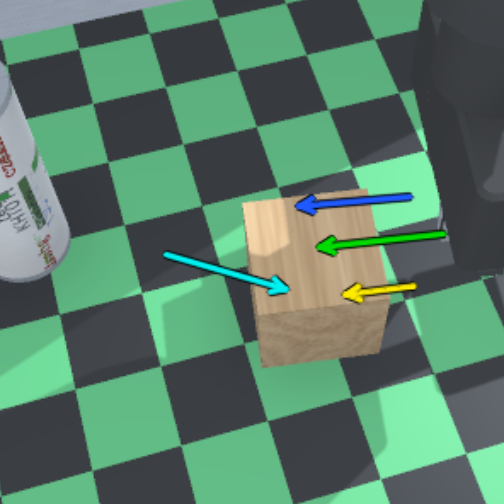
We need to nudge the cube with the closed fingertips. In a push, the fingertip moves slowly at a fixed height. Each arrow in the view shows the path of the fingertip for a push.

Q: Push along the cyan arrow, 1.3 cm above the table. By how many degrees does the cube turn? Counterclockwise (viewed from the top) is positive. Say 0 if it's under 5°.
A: 0

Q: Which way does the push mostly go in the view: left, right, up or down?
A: right

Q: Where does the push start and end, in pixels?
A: From [166, 254] to [285, 289]
